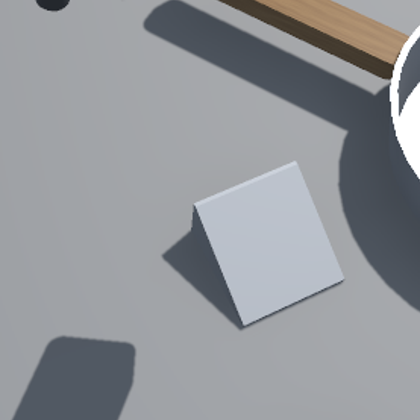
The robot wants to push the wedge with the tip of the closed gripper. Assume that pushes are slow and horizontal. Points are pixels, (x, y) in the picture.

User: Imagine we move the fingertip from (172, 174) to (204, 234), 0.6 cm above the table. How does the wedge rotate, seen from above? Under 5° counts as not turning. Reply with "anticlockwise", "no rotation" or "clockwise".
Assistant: anticlockwise
